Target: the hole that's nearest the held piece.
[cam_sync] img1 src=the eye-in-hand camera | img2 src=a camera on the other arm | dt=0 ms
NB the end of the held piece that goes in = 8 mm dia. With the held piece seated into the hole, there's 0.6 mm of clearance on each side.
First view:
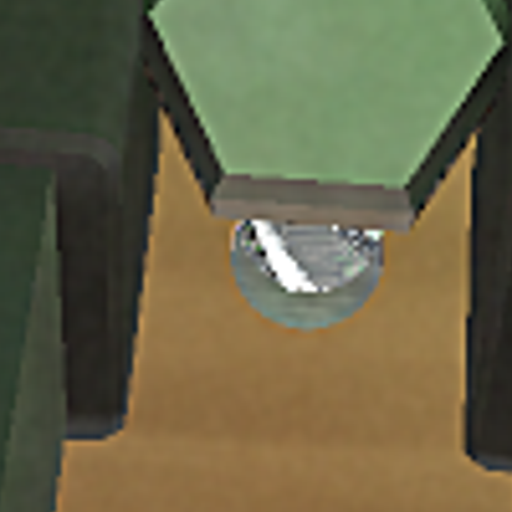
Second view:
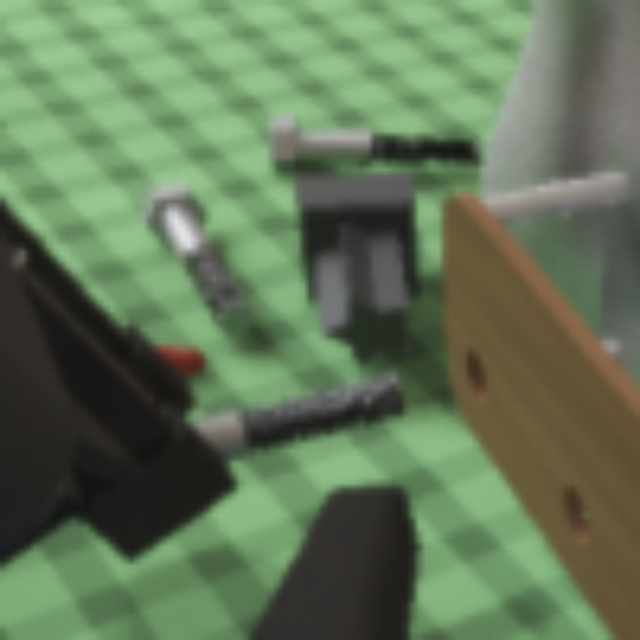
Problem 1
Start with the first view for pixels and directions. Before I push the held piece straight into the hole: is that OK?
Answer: Yes. It's lined up and straight, so slide it straight in.
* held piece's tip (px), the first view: [310, 219]
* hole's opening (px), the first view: [307, 251]
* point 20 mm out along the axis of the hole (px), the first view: [310, 203]
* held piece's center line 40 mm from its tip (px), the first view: [322, 79]
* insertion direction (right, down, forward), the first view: [-0.03, 0.24, 0.97]
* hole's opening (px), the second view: [476, 376]
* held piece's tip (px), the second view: [397, 395]
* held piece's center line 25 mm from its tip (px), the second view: [246, 432]
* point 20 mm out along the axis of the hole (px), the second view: [361, 404]
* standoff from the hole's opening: 14 mm
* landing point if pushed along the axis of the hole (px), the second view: [476, 376]
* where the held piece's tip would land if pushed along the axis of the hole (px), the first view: [308, 251]
